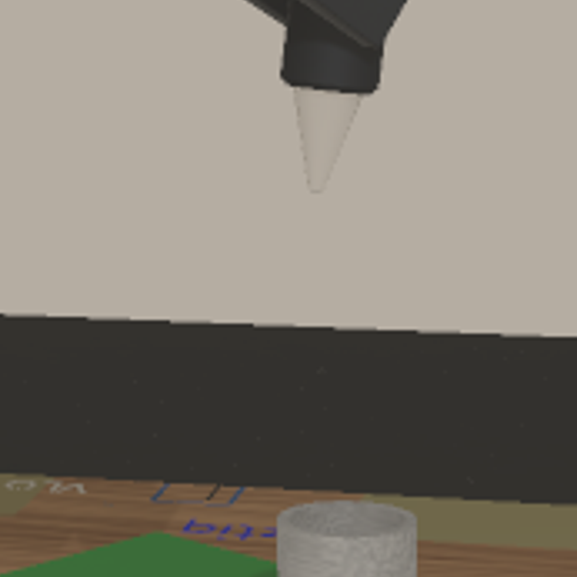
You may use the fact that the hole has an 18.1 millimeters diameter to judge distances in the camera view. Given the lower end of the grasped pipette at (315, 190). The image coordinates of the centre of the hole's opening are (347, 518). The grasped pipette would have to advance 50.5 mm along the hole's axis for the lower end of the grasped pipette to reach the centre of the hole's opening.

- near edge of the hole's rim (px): (347, 534)
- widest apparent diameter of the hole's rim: 118 px
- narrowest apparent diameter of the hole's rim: 31 px
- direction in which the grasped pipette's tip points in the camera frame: [-0.11, 0.99, 0.10]
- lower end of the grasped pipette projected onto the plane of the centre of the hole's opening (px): (317, 509)
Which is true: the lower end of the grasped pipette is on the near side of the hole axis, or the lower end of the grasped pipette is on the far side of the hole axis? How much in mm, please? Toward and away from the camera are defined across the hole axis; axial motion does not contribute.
5.4 mm to the far side
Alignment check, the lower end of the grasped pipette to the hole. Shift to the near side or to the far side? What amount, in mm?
5.4 mm to the near side
